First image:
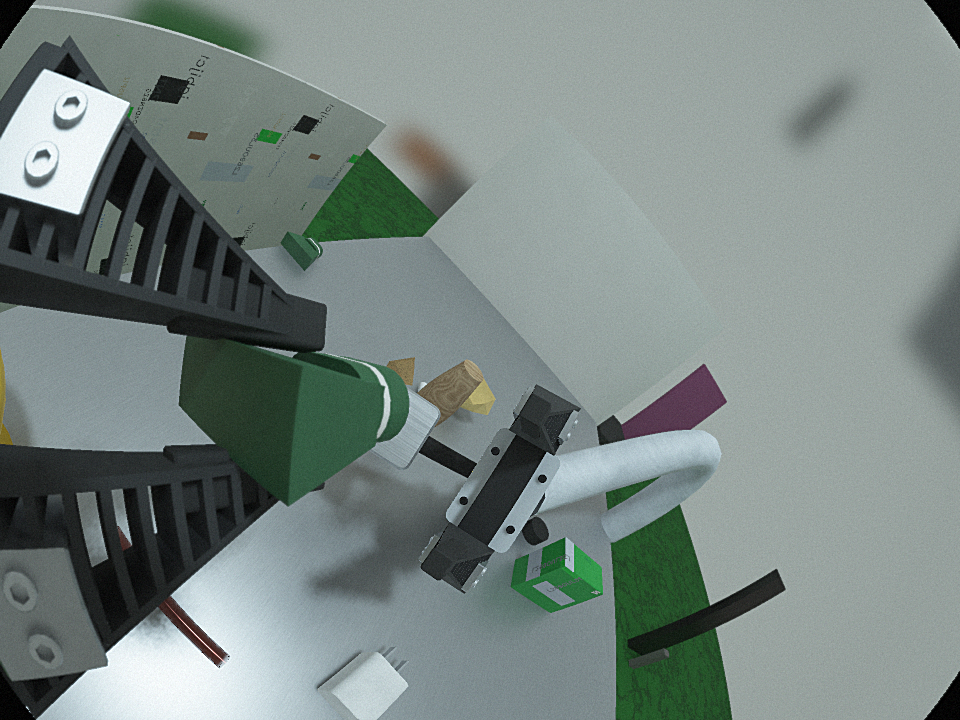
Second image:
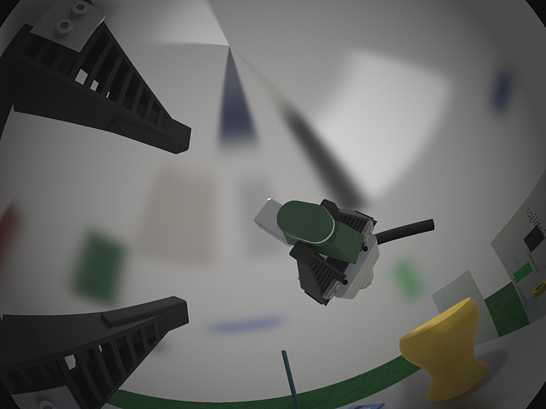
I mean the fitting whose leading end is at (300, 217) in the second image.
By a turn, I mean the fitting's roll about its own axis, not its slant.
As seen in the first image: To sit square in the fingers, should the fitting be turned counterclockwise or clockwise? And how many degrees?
Counterclockwise, 12.6°
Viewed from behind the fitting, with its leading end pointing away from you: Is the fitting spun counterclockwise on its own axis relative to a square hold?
No
